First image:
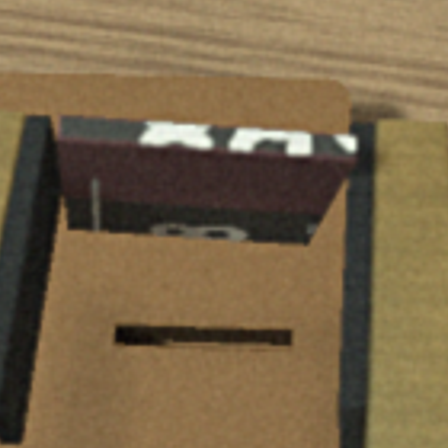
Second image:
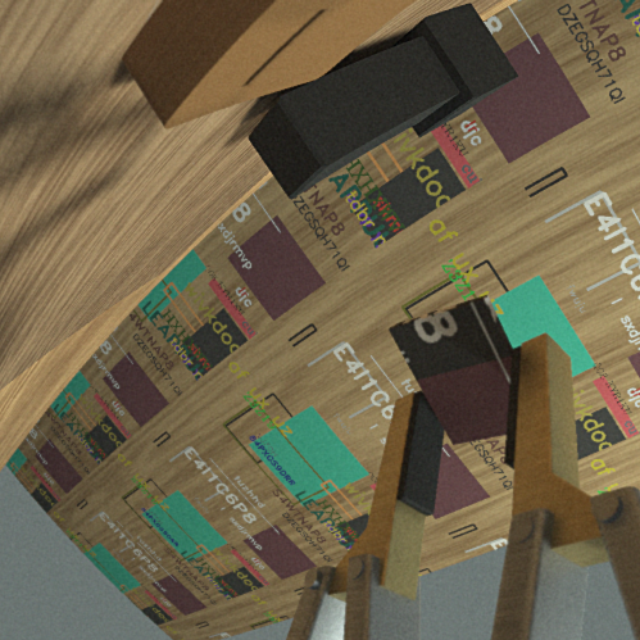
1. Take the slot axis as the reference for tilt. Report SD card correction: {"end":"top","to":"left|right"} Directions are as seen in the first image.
{"end":"top","to":"left"}
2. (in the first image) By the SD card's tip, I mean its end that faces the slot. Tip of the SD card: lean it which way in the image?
Right
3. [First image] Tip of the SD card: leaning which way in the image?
Left
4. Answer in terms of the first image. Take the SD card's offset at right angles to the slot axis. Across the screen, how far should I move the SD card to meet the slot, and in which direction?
5 mm to the left
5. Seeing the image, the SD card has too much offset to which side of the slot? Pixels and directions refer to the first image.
The right
